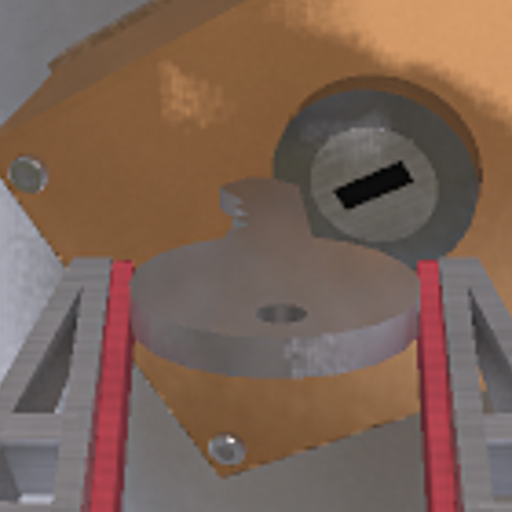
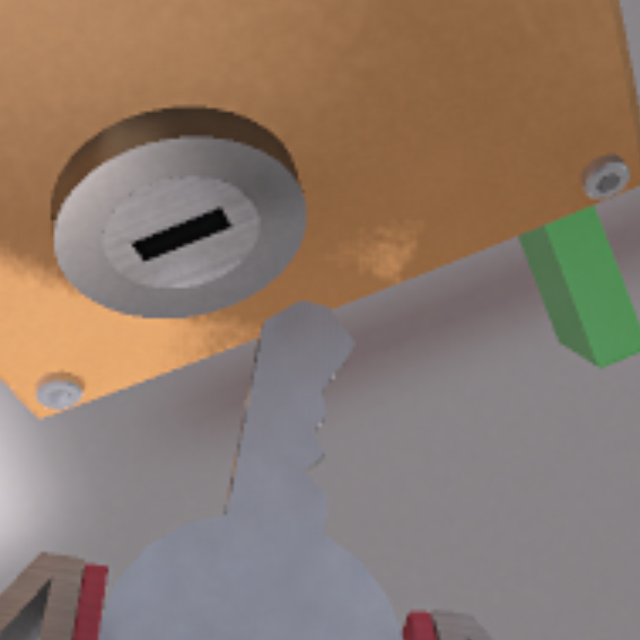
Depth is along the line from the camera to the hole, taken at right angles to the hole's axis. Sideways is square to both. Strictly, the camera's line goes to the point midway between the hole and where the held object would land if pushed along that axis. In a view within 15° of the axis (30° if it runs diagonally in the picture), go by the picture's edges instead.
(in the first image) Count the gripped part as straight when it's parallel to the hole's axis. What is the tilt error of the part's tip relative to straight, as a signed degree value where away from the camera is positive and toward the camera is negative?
+18°

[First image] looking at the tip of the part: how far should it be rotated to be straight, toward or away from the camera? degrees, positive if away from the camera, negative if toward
-18°

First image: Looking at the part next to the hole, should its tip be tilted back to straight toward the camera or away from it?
Its tip should be tilted back toward the camera.

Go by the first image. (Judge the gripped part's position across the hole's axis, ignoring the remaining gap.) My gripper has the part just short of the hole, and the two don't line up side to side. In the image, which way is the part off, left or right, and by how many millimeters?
Left, 11.2 mm

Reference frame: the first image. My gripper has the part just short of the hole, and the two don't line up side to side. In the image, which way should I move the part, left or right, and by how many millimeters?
Right, 11.2 mm

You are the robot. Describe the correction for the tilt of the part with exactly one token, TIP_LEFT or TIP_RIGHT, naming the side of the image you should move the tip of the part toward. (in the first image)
TIP_RIGHT

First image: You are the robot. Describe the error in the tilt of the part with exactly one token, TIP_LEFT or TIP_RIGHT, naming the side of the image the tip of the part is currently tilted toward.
TIP_LEFT

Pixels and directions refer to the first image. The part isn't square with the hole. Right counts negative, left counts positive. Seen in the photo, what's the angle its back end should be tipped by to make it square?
11°

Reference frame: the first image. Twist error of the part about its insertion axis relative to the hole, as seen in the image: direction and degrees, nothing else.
clockwise 32°

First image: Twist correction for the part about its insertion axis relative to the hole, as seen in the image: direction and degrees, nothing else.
counterclockwise 32°
